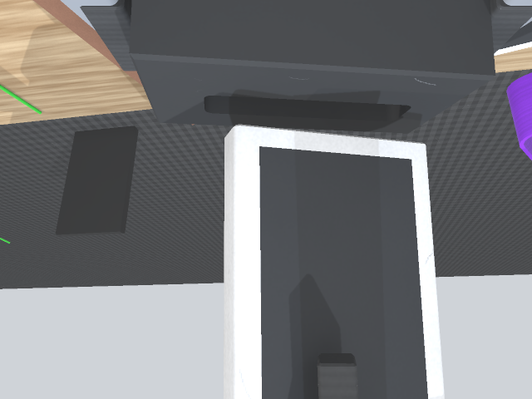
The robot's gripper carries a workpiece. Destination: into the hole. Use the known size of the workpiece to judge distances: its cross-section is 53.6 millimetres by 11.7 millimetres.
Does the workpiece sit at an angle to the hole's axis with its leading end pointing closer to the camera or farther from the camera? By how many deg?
farther, 1 degree
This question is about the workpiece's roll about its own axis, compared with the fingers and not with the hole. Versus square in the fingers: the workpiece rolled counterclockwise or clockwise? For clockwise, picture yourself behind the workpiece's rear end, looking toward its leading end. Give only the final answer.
clockwise
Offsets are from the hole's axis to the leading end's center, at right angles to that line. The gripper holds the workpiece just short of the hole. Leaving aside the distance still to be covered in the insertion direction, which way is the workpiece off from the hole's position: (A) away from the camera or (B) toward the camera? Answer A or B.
B
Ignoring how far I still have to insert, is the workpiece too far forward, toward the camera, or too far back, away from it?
It's too far forward.
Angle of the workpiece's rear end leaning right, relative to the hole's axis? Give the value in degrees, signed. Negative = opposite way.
1
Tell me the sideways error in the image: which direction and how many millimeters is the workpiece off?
Right, 5.7 mm
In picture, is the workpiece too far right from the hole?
Yes
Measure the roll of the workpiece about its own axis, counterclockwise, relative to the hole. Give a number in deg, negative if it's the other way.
-12
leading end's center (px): (328, 140)
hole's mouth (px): (306, 109)
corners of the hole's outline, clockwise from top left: (203, 94), (414, 105), (393, 121), (204, 113)
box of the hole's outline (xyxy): [203, 94, 414, 121]
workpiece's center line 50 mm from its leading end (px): (336, 339)
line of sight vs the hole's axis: 70 degrees
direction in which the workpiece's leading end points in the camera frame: [-0.01, -0.99, 0.16]
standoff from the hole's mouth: 9.5 mm
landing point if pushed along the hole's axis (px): (328, 105)
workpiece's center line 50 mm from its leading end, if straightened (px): (331, 339)
